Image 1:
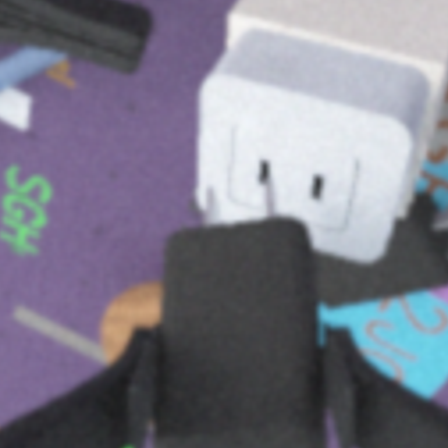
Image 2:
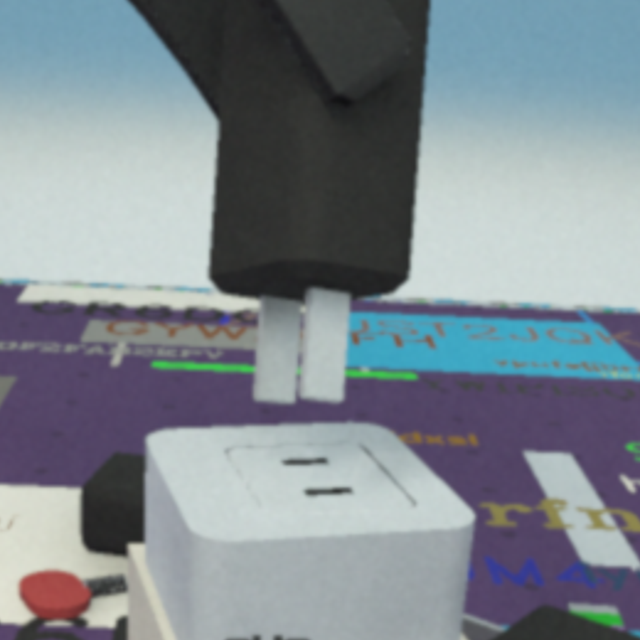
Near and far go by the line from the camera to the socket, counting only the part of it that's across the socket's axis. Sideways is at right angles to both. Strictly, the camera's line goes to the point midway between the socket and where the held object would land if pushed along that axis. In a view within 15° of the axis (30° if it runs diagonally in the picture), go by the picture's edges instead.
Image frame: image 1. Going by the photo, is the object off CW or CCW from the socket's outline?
It's off 14.6° CCW.

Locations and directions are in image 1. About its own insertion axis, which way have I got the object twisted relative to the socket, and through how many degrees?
Counterclockwise, through 14.6 degrees.

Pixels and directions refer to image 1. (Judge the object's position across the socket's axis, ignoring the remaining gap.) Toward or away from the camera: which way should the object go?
Away from the camera

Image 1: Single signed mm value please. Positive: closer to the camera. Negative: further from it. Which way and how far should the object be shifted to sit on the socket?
-3.8

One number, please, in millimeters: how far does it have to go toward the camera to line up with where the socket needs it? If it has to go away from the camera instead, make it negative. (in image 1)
-3.8 mm

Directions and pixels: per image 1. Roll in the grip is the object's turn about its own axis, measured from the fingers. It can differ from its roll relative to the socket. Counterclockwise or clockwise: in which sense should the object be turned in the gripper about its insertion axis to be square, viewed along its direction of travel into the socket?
Clockwise

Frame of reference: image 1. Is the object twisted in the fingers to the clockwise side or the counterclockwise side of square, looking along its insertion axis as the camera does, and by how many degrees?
the counterclockwise side, 12.3 degrees

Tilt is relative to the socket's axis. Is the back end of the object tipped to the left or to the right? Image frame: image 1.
right

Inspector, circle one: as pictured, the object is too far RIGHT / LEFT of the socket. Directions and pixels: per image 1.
Left

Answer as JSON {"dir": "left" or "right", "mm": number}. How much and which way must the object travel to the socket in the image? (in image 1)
{"dir": "right", "mm": 8.4}
